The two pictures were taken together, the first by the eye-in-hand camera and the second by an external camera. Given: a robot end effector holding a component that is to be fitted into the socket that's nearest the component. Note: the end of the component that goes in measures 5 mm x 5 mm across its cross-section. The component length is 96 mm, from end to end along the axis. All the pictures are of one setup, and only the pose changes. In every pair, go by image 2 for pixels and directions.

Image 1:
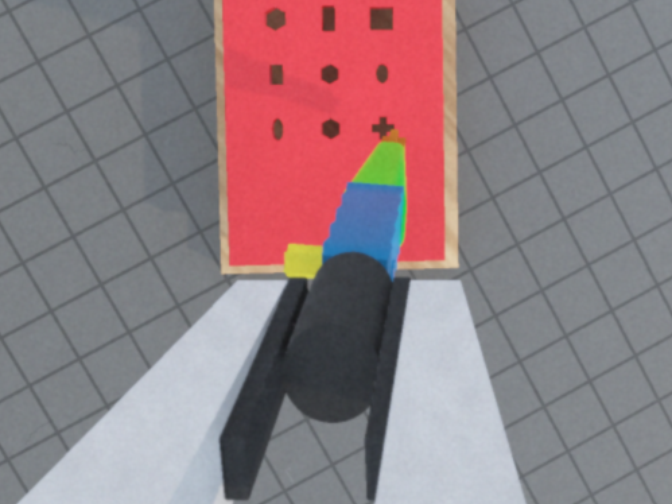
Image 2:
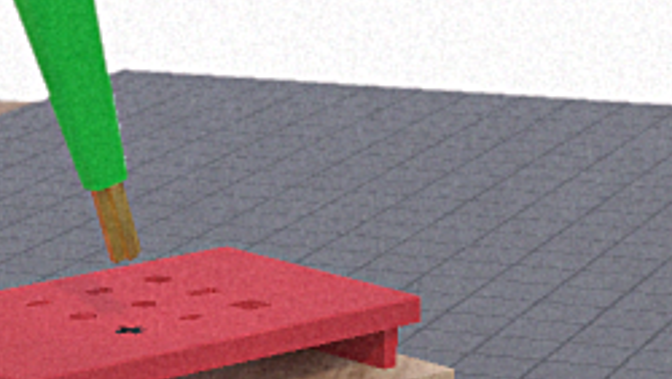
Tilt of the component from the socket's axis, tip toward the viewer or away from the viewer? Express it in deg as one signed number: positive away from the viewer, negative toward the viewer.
5

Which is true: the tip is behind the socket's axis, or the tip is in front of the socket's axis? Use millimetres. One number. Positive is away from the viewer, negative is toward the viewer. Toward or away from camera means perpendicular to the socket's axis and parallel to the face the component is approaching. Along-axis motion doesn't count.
-3

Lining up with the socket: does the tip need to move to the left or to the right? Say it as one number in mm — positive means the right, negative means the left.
0

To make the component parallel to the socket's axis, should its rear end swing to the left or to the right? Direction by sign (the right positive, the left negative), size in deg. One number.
14
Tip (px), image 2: [126, 256]
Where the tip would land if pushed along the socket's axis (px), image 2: [127, 335]

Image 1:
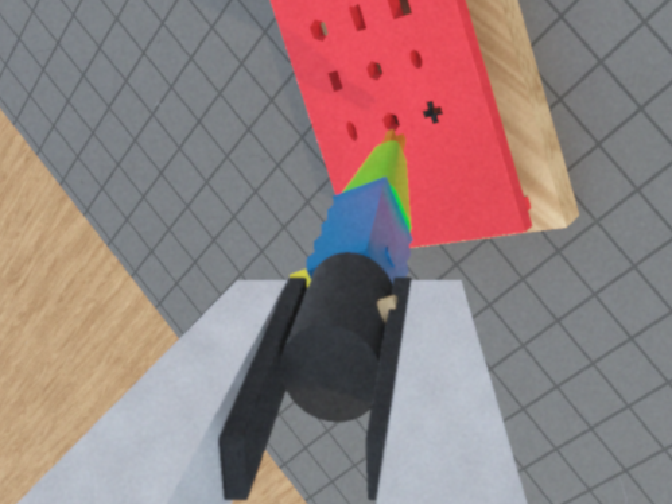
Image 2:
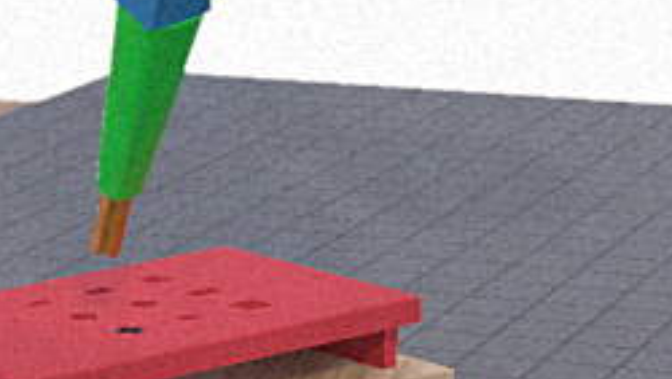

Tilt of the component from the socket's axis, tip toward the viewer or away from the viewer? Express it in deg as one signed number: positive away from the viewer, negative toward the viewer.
26

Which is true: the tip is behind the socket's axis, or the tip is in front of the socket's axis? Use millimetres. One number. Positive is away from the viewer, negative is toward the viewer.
1

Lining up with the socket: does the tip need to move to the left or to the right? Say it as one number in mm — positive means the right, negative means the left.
4

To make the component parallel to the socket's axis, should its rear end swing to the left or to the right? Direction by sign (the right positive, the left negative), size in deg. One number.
-11
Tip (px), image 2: [105, 248]
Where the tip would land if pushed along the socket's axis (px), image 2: [106, 329]

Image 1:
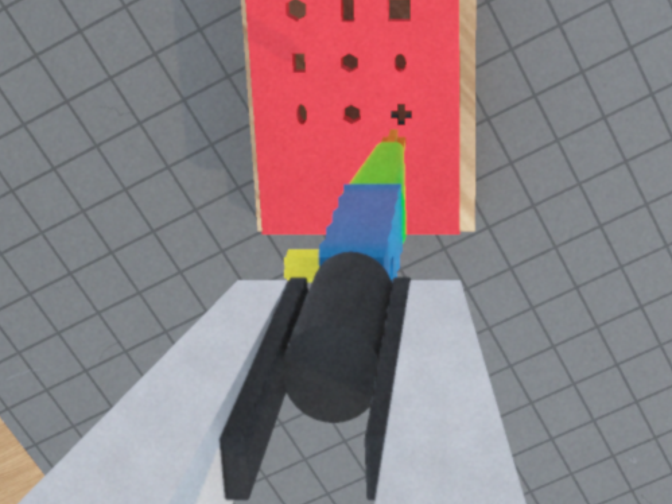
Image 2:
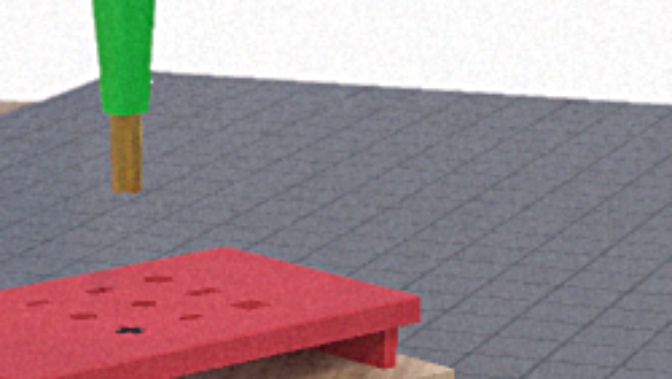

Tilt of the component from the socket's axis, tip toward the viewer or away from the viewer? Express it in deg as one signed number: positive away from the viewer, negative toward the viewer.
0

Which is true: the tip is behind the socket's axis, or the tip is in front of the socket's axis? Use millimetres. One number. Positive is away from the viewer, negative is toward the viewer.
0

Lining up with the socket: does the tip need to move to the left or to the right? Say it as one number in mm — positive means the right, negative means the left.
0

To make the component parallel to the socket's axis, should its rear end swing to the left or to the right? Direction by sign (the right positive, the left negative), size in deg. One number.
0
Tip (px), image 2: [127, 190]
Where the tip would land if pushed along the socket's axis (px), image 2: [129, 330]

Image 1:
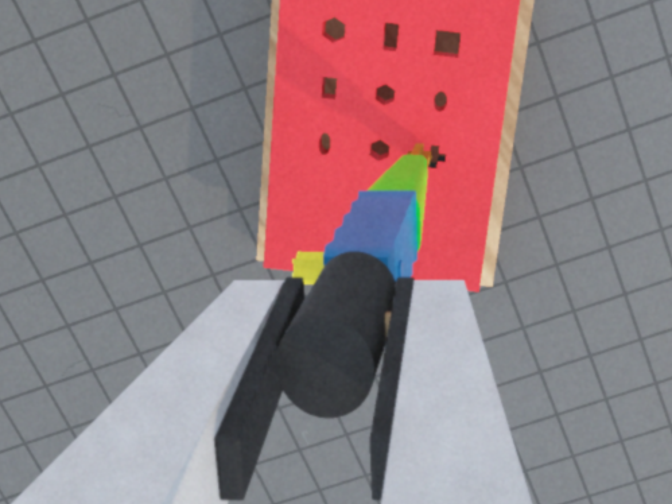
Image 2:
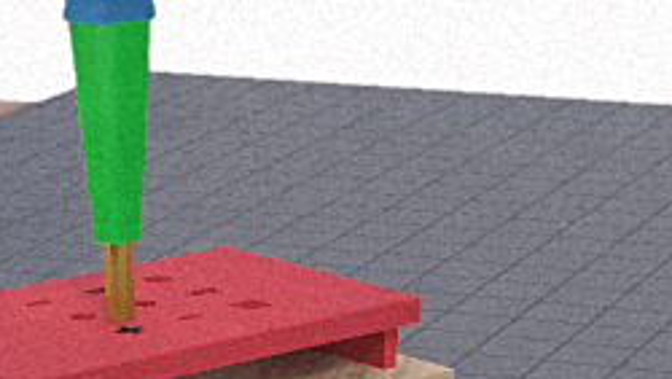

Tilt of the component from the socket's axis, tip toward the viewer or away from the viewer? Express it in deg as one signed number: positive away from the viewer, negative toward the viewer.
-4

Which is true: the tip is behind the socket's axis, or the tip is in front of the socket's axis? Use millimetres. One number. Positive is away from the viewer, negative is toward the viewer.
3

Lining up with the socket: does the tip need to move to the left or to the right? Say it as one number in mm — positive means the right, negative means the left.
1

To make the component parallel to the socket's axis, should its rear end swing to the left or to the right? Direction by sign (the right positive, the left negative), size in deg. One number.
1
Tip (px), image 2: [120, 318]
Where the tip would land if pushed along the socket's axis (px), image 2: [120, 325]
